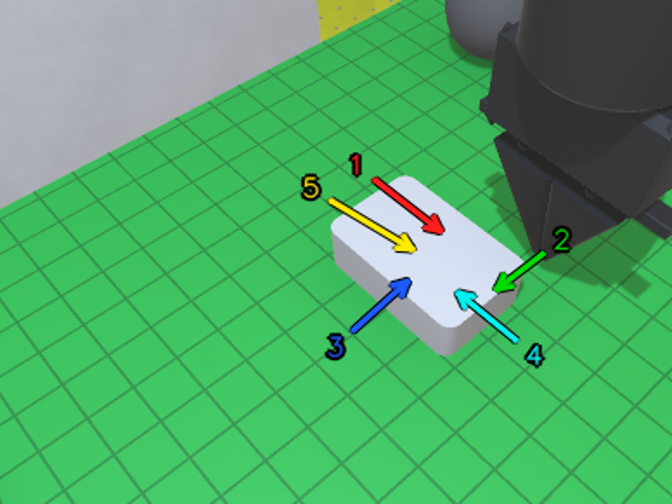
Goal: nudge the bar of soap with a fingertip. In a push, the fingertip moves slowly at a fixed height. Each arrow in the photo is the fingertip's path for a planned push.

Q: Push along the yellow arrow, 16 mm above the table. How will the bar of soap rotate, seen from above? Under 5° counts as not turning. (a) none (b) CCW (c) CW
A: a
